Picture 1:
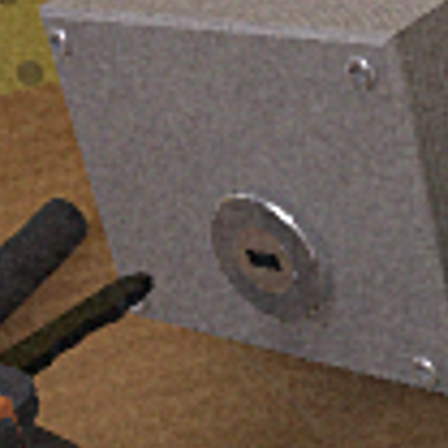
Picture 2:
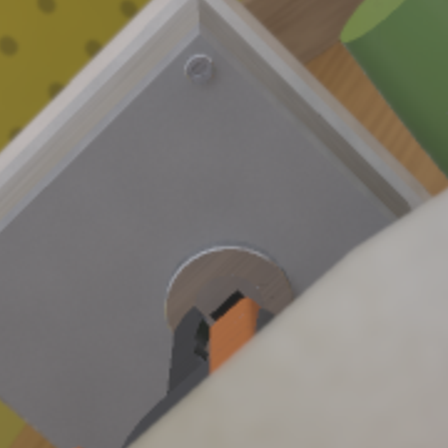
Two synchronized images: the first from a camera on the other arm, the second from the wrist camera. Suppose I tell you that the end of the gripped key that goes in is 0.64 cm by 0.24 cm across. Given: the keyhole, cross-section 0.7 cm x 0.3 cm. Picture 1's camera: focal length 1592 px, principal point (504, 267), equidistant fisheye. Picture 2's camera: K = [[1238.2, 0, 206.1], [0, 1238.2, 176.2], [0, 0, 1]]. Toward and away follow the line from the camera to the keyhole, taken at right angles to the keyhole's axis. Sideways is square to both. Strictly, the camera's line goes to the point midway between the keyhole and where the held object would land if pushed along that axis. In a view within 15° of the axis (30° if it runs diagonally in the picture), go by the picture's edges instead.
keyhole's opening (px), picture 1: (263, 260)
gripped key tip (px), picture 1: (148, 280)
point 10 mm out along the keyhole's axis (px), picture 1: (223, 291)
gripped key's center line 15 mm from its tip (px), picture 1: (75, 328)
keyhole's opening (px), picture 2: (229, 307)
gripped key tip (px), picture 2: (195, 315)
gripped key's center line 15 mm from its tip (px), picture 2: (192, 352)
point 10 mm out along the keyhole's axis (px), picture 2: (231, 330)
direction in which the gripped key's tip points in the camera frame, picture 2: [0.02, -0.25, 0.97]
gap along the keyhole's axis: 25.1 mm
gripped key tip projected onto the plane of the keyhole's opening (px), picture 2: (193, 258)
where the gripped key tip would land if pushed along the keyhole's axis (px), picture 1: (257, 200)
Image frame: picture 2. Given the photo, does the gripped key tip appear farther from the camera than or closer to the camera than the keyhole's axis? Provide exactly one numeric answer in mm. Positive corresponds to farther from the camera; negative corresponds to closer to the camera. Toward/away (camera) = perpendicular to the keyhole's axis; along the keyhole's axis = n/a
-9.9
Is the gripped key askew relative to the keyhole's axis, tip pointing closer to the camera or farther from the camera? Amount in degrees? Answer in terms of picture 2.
3° farther
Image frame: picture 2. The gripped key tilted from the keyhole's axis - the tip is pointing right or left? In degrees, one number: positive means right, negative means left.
2
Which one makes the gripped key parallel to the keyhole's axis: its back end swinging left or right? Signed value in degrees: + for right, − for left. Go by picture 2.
2
